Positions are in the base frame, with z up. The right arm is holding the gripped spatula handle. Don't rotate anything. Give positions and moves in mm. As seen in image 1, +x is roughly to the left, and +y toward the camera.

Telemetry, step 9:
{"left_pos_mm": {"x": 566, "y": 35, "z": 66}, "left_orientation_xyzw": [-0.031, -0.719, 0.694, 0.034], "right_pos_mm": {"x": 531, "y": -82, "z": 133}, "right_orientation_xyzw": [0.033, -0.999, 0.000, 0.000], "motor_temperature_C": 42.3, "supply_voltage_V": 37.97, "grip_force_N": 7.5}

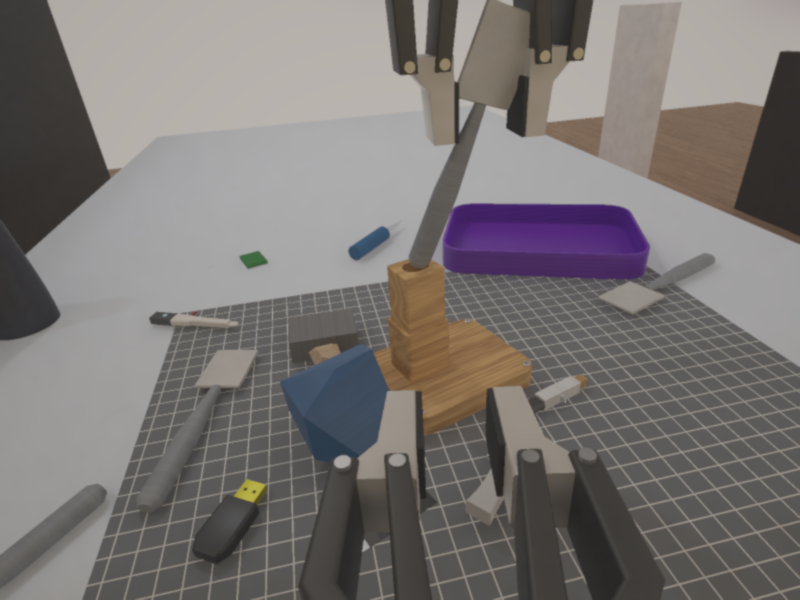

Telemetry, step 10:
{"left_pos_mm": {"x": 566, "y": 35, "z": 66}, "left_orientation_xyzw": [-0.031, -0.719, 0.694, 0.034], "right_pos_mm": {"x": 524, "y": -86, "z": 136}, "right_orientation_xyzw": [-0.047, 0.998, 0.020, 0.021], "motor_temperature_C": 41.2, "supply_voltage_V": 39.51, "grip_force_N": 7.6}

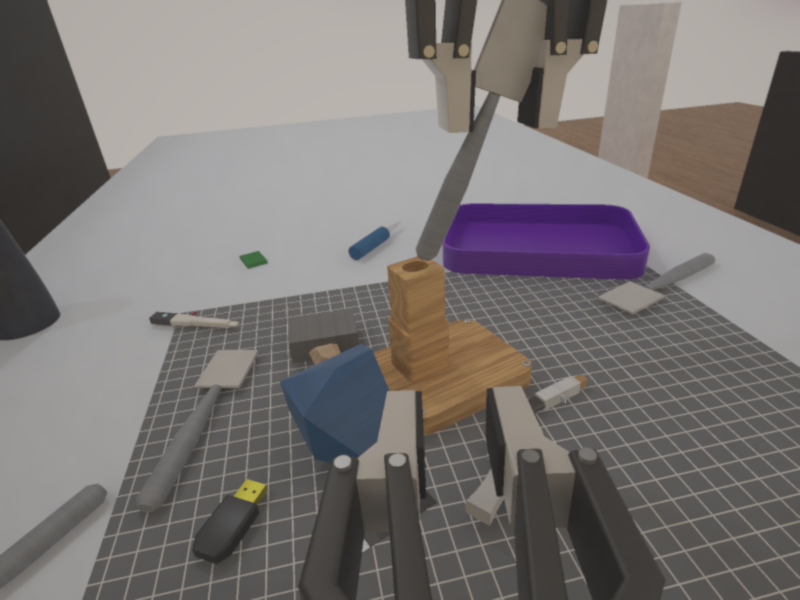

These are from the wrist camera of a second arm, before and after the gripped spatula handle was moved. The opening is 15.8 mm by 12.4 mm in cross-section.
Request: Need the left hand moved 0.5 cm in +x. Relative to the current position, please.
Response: {"x": 5, "y": 0, "z": 0}
